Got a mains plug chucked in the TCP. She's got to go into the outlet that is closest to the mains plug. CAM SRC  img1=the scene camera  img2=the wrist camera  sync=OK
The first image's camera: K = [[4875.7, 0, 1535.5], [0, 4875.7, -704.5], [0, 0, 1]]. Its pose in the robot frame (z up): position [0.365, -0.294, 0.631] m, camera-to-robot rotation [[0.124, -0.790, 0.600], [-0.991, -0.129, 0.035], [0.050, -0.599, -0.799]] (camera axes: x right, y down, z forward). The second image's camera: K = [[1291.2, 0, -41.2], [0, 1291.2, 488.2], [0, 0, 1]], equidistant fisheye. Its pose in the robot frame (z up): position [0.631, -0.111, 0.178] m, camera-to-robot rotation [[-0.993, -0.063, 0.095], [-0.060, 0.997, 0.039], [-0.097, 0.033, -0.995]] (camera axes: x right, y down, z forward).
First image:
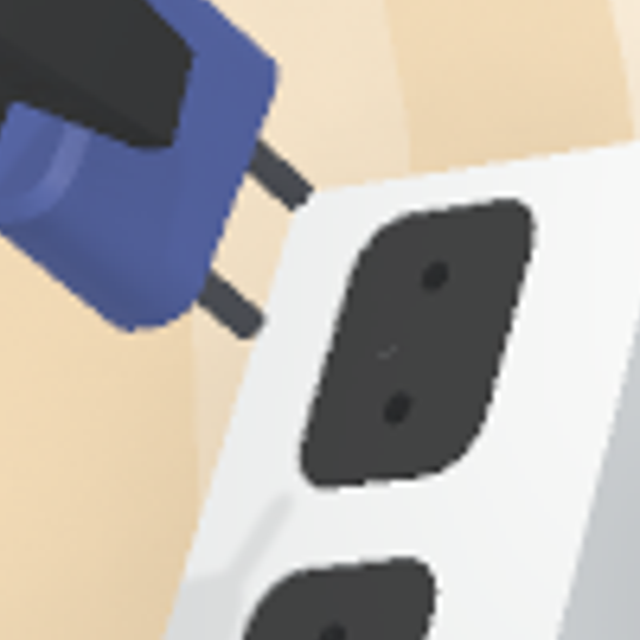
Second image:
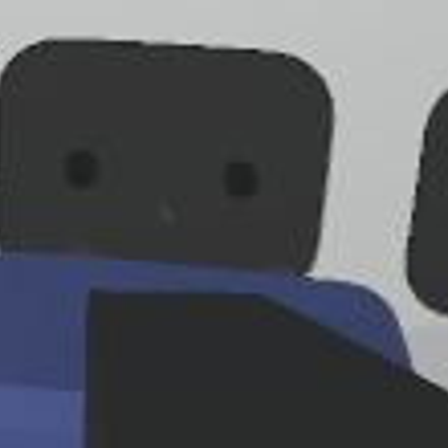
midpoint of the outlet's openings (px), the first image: (416, 341)
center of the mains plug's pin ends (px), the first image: (277, 261)
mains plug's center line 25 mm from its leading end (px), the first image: (158, 159)
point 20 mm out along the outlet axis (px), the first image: (319, 274)
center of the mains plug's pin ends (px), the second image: (181, 273)
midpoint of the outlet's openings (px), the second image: (161, 174)
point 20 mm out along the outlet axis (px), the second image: (166, 237)
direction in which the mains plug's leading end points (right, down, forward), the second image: [0.18, -0.51, 0.84]
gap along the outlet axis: 26.7 mm
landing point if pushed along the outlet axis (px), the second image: (172, 184)
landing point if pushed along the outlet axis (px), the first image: (407, 352)

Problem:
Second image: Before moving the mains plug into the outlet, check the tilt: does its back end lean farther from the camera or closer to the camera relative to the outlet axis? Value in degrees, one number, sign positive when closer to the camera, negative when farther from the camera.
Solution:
3

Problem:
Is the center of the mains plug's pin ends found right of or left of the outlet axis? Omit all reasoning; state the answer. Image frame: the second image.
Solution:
right

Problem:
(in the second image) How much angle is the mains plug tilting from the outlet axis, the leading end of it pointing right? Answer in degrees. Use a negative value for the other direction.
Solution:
3

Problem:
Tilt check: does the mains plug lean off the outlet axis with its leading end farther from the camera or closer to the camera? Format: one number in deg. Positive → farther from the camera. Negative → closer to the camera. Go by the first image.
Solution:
0
